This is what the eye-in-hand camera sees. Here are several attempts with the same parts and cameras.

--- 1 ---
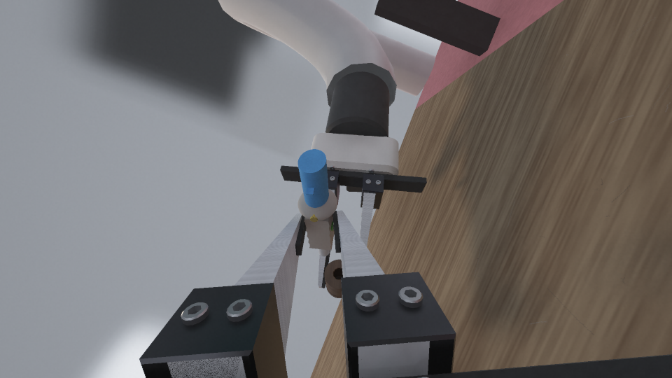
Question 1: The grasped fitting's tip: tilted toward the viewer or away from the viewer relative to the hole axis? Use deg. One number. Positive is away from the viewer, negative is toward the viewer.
-3
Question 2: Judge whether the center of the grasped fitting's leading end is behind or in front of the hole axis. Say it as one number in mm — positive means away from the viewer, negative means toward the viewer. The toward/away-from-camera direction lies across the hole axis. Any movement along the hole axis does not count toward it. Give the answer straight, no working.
6.2
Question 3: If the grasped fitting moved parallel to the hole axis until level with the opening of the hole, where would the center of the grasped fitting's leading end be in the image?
(326, 265)
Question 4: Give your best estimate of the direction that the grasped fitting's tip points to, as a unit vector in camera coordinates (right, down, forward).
[0.03, 0.66, 0.75]
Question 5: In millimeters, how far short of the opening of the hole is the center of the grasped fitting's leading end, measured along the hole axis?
23.2 mm

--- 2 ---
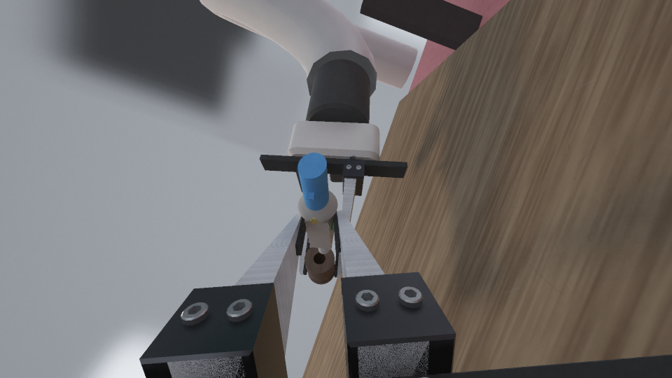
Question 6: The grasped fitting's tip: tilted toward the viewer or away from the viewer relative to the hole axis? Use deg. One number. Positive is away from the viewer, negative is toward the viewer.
0
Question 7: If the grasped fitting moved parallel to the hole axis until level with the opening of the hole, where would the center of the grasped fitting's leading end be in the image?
(325, 258)
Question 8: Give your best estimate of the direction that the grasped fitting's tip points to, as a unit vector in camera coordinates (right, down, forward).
[0.02, 0.62, 0.78]
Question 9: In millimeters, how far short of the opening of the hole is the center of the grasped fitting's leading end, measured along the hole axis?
13.6 mm

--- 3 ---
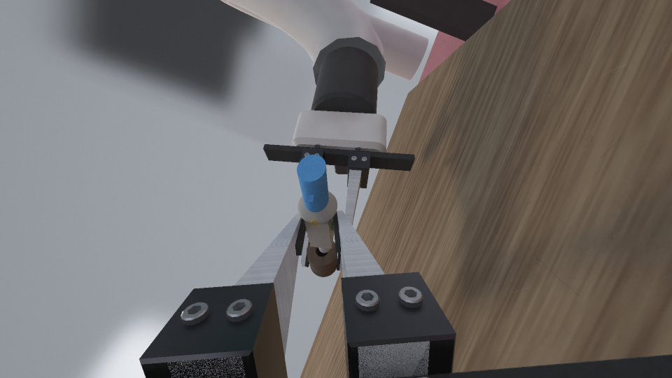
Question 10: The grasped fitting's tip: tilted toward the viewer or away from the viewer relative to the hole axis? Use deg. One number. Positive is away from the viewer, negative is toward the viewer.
0
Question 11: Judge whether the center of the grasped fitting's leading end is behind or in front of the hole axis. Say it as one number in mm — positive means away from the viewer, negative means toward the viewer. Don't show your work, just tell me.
-1.6
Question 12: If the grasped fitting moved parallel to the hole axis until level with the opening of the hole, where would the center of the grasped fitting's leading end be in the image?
(325, 252)
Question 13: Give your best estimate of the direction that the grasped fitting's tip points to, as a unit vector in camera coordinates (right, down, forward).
[0.03, 0.60, 0.80]
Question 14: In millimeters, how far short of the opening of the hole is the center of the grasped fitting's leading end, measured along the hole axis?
7.3 mm

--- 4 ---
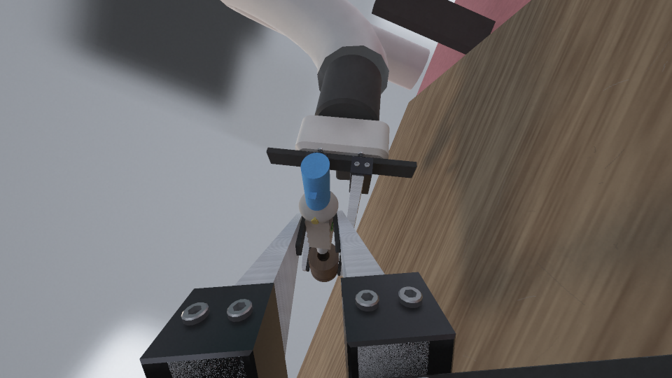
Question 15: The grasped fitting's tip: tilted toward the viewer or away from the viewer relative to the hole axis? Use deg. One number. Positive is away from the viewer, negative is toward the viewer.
0
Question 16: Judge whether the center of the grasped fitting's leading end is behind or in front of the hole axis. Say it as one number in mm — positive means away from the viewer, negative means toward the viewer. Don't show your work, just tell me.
0.3
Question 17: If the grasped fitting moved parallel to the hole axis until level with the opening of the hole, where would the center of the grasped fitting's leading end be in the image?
(323, 254)
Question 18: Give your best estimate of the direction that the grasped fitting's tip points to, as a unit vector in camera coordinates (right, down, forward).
[-0.01, 0.62, 0.78]
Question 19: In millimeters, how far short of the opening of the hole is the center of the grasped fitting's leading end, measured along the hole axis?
8.5 mm

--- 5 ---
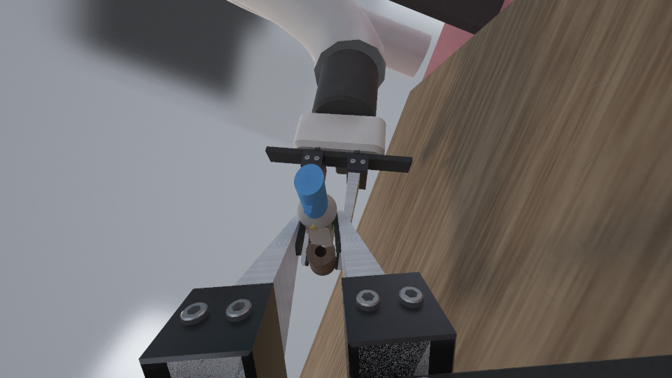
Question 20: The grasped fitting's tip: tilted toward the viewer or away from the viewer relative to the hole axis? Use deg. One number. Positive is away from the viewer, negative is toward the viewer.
5
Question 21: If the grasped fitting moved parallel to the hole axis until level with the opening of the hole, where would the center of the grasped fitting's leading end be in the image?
(327, 251)
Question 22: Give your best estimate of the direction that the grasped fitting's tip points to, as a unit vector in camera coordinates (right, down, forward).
[0.05, 0.50, 0.86]
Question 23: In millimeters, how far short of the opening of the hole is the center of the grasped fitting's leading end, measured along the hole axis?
14.4 mm

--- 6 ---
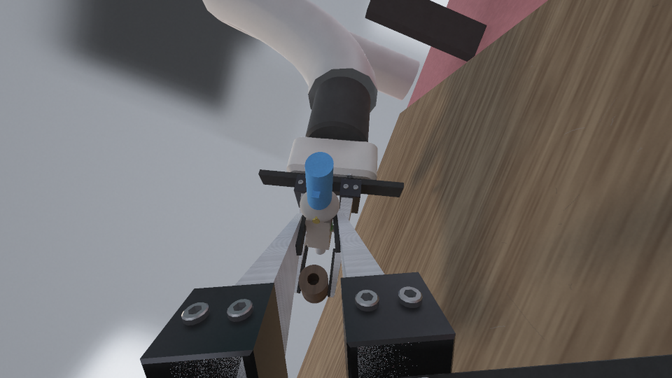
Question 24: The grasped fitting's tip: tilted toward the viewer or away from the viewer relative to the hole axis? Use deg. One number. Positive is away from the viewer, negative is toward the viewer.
0
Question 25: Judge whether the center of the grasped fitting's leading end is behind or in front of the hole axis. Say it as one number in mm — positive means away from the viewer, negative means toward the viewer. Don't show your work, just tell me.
8.2
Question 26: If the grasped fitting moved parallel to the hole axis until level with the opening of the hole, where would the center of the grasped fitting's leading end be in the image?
(321, 265)
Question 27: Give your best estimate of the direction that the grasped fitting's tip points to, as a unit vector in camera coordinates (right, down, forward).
[-0.05, 0.63, 0.77]
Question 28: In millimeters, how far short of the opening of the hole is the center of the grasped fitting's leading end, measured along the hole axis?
25.0 mm

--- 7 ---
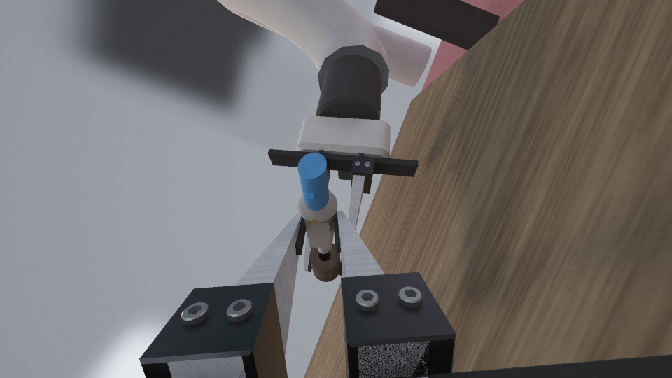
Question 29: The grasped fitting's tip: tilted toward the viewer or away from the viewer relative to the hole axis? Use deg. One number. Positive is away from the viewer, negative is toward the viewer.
0
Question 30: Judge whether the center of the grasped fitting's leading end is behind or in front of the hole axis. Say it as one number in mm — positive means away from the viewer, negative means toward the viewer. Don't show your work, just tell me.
0.0
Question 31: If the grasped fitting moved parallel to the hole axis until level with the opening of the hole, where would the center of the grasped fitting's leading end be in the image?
(324, 255)
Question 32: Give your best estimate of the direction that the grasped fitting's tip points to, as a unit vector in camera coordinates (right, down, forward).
[0.02, 0.62, 0.78]
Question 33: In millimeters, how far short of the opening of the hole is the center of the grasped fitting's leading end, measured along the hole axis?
9.1 mm

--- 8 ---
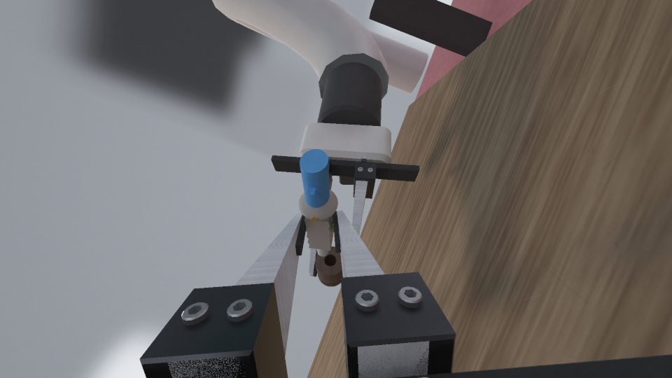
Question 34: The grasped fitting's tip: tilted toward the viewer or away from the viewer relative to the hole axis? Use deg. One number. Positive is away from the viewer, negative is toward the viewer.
-2
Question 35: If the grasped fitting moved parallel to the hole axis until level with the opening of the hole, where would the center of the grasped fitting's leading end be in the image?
(324, 260)
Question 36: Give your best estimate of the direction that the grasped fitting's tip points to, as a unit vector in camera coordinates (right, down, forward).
[0.01, 0.66, 0.75]
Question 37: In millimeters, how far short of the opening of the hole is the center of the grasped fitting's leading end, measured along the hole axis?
13.5 mm
